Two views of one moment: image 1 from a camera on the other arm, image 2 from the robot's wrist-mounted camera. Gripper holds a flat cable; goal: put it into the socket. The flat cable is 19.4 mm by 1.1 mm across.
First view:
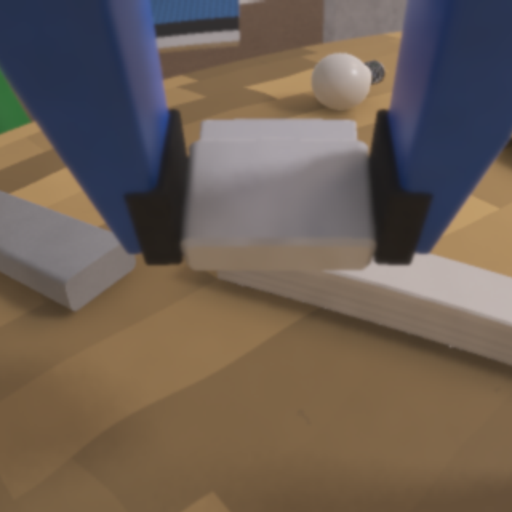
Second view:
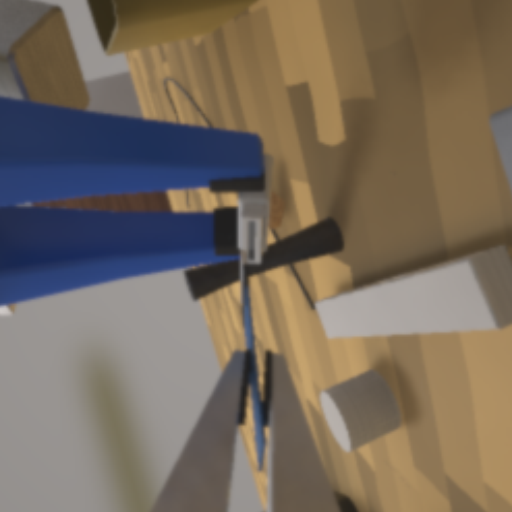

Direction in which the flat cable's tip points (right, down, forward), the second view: [-0.12, -0.77, 0.62]
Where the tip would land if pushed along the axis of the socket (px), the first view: (174, 129)
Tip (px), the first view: (185, 47)
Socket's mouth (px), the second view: (251, 242)
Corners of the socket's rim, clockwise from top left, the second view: (248, 221), (255, 222), (254, 260), (247, 260)
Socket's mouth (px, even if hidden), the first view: (278, 129)
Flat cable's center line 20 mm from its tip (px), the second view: (250, 347)
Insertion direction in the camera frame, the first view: [0.00, 0.96, -0.27]
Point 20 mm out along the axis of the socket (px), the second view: (245, 302)
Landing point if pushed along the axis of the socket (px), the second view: (250, 207)
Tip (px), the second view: (242, 272)
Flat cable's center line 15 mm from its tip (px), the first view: (190, 11)
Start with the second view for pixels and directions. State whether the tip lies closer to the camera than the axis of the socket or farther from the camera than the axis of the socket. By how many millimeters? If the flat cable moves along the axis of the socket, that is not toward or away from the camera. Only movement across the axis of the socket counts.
16.8 mm closer
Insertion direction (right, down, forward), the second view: [0.07, -0.80, 0.59]
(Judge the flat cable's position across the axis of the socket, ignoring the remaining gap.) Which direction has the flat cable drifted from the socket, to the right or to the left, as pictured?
It has drifted to the left.
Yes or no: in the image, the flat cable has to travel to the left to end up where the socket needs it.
No
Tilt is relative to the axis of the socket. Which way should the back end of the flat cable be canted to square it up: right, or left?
It should be canted left.
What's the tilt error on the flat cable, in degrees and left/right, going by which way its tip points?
10° left
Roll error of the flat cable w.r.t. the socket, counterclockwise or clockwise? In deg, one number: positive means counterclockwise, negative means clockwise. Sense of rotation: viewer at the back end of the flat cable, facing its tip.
-1
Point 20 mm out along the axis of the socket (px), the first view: (278, 49)
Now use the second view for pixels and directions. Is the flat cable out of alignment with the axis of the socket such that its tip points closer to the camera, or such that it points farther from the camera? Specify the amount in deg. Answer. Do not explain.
4° farther
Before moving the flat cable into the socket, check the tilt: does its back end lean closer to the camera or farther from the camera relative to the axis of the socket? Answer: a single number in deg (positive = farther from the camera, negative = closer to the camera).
-4
